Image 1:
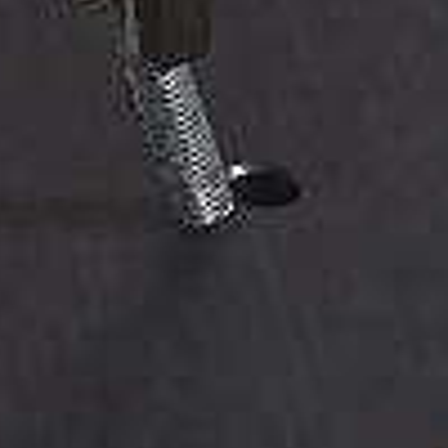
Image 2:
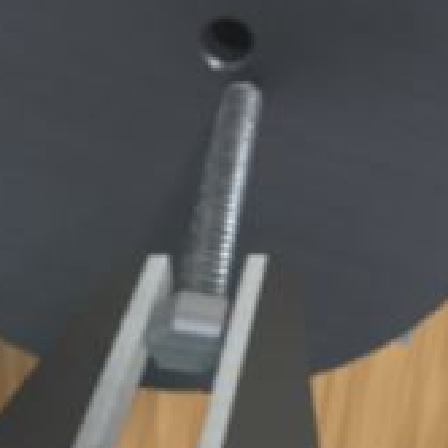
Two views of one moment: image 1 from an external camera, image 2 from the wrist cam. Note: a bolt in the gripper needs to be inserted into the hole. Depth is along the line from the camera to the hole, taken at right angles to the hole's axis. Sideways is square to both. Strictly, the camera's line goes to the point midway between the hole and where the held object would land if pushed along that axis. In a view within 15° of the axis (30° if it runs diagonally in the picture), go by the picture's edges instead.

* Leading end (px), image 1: (205, 207)
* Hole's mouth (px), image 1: (263, 185)
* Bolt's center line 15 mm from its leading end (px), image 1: (167, 97)
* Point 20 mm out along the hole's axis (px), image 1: (271, 12)
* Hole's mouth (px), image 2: (227, 43)
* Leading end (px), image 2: (243, 96)
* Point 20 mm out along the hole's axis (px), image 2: (189, 115)
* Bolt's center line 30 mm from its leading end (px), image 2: (200, 293)
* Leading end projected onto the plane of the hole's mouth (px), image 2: (244, 92)
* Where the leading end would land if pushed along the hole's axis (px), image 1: (204, 215)

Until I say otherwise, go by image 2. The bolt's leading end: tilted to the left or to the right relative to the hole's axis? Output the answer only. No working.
Left

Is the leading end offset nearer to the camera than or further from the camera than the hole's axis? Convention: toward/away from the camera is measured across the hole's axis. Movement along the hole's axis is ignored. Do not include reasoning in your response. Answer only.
Further

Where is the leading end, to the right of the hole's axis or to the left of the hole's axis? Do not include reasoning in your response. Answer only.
Right

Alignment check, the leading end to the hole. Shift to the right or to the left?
Left

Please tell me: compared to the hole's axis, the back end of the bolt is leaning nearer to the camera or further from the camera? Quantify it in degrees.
Further, 17°
